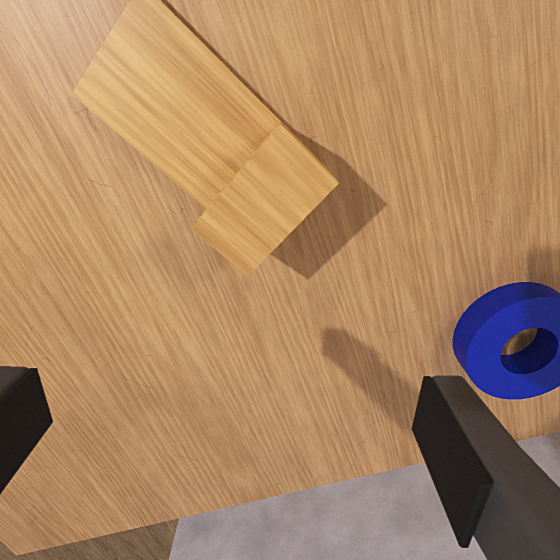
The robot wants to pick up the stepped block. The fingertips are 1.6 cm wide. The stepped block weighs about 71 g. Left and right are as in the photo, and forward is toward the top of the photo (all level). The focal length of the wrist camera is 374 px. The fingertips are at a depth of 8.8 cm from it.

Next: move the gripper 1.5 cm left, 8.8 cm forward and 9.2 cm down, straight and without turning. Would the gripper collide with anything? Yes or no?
No

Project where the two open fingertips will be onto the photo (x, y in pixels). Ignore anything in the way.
(87, 26) and (327, 33)

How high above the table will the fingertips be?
3.7 cm
